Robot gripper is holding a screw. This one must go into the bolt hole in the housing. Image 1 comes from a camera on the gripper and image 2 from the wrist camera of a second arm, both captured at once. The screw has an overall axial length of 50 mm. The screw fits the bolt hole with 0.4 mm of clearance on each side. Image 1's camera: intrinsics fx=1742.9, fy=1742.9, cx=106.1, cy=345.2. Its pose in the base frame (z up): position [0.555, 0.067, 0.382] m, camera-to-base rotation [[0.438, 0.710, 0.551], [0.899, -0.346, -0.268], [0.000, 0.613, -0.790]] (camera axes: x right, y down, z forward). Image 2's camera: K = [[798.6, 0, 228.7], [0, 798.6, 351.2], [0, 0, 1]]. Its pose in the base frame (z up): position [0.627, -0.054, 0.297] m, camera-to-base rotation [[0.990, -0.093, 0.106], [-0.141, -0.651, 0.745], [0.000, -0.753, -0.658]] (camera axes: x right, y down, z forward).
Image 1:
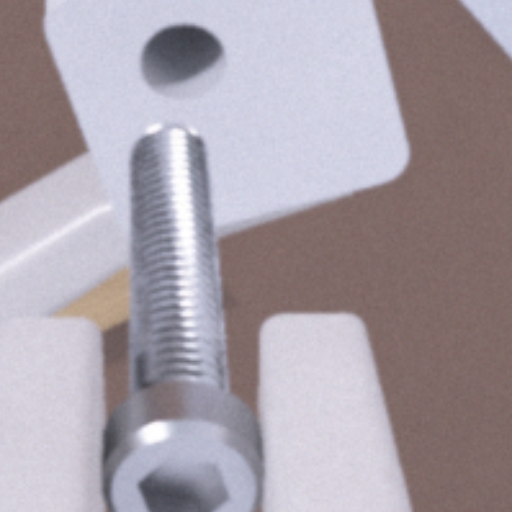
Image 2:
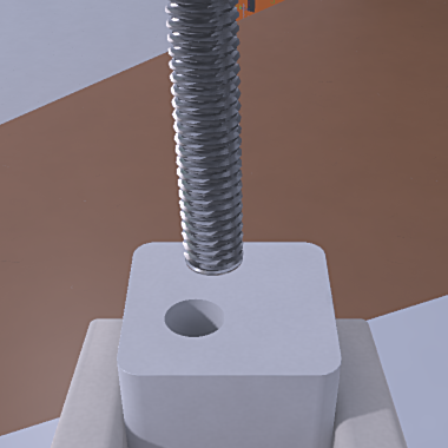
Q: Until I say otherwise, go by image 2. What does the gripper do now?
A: Shift the screw 3 mm to the left and 3 mm away from the viewer. Then push it straight in.
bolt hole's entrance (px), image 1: (183, 62)
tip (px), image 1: (169, 156)
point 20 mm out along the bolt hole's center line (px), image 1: (190, 167)
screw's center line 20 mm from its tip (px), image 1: (174, 270)
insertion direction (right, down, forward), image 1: [0.00, -0.61, 0.79]
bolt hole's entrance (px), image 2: (194, 317)
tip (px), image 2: (214, 260)
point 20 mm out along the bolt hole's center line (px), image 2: (190, 196)
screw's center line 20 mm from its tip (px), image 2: (207, 117)
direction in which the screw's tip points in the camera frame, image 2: [0.03, 0.75, 0.66]
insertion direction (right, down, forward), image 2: [0.00, 0.75, 0.66]
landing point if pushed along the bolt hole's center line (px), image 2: (215, 329)
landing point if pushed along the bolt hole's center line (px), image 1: (166, 94)
